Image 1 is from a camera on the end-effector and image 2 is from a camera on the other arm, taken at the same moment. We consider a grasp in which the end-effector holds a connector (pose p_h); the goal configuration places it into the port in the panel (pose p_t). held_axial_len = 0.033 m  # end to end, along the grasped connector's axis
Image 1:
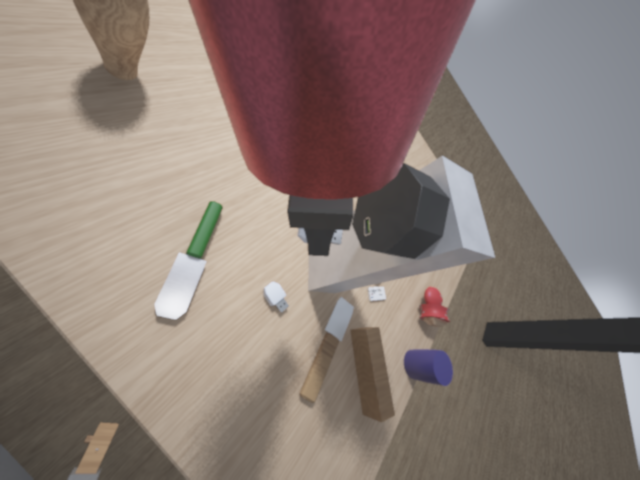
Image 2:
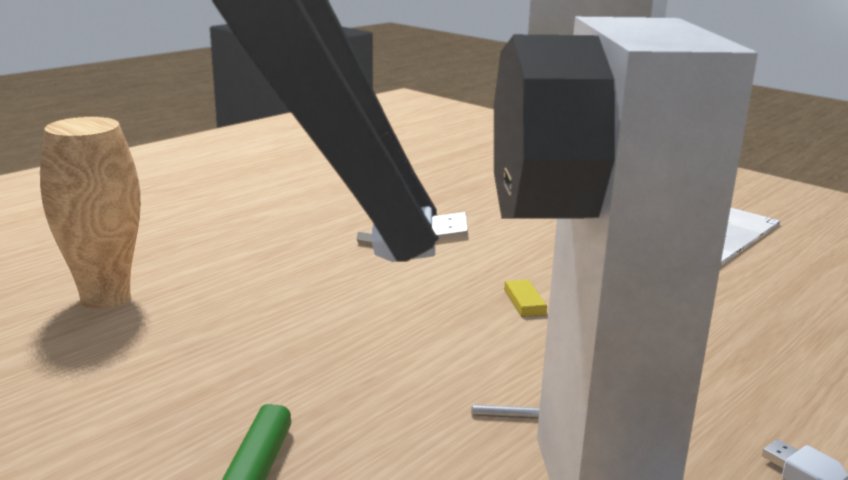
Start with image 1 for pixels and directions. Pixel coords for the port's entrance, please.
(367, 226)
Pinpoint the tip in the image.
(340, 237)
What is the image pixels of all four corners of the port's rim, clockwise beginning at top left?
(364, 220), (368, 217), (370, 233), (365, 235)
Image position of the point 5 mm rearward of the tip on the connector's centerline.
(334, 235)
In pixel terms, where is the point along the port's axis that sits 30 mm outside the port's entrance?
(334, 217)
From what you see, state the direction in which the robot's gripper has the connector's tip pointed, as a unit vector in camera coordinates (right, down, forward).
[0.92, 0.20, 0.32]
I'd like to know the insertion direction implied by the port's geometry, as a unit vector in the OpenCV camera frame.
[0.85, 0.19, 0.50]
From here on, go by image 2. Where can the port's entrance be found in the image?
(507, 181)
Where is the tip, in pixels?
(467, 226)
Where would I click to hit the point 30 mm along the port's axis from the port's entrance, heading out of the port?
(422, 181)
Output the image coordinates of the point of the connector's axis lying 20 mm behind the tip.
(410, 234)
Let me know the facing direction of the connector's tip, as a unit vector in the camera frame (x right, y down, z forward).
[0.99, -0.14, -0.06]
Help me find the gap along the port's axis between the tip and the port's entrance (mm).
14.4
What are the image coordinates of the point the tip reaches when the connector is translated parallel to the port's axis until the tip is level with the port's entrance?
(508, 226)
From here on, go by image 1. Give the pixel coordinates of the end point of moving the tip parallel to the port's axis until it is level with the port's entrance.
(355, 240)
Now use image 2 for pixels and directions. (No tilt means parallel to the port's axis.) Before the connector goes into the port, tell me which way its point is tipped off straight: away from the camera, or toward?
Toward
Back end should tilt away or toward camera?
toward
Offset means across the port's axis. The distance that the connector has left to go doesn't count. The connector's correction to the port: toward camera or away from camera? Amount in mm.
Away from camera, 1.5 mm.
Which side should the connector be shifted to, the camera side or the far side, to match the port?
The far side, 1.5 mm.
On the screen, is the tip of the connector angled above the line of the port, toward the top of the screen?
Yes
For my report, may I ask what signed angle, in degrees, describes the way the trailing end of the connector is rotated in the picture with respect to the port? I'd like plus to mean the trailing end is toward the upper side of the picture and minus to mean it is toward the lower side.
-8.0°
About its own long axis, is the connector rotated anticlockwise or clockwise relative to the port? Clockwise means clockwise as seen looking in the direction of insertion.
clockwise
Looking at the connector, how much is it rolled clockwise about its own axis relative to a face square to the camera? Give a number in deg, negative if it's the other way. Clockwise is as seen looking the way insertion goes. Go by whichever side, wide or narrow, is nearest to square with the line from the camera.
31.9
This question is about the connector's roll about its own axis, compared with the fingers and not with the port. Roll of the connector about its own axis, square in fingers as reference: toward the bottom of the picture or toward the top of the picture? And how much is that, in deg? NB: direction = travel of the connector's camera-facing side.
13.8 degrees down
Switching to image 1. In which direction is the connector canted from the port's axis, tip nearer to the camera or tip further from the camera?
nearer
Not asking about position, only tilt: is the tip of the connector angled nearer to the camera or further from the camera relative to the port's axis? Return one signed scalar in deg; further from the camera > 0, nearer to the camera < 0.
-11.1
